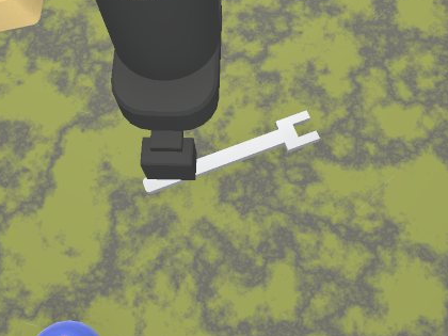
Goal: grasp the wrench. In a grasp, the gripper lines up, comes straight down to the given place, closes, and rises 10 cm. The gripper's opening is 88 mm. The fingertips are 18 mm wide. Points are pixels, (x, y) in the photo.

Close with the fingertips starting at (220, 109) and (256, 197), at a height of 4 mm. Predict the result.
It's held firmly, and lifts cleanly.
